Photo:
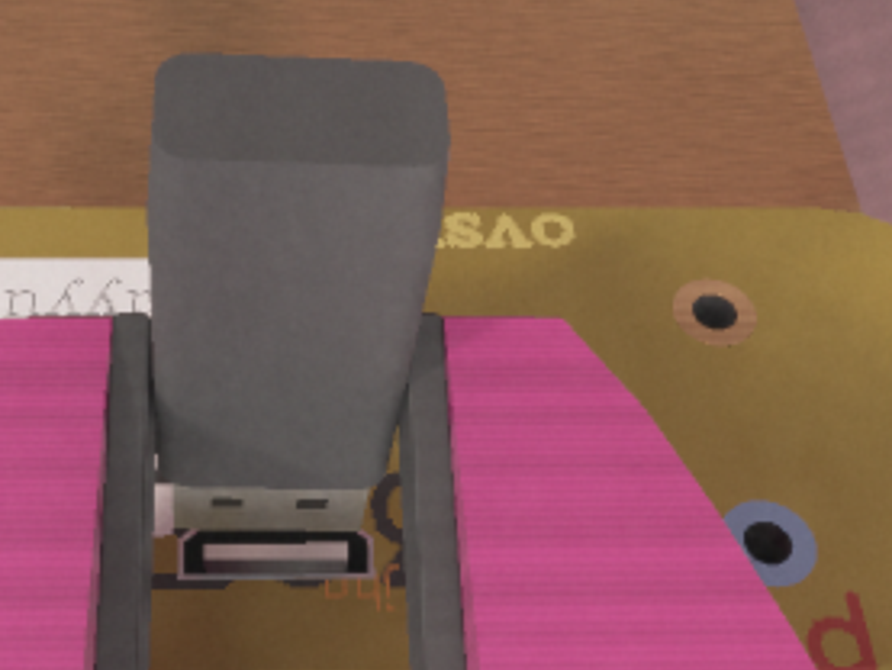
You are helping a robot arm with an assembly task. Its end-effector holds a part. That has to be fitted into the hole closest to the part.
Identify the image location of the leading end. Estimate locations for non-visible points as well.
(266, 505)
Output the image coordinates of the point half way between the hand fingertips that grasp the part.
(277, 340)
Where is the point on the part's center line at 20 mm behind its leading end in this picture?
(280, 352)
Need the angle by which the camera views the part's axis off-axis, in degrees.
29
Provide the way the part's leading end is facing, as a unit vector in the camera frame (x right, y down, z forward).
[-0.07, 0.56, 0.82]
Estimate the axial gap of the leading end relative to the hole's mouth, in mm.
4.2
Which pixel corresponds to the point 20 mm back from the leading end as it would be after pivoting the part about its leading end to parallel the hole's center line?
(267, 352)
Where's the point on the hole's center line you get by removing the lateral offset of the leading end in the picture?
(276, 520)
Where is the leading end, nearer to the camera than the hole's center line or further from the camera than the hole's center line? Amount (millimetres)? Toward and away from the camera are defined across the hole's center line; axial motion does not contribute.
1.3 mm further
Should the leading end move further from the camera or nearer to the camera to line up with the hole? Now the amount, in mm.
1.3 mm nearer
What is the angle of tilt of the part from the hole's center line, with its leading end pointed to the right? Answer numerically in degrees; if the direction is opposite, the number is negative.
-2
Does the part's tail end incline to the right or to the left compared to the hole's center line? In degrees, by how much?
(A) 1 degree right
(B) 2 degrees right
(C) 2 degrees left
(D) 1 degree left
B
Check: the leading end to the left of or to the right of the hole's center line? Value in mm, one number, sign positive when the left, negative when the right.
0.7
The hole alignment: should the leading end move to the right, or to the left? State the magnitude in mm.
0.7 mm right
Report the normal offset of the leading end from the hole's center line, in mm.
1.5
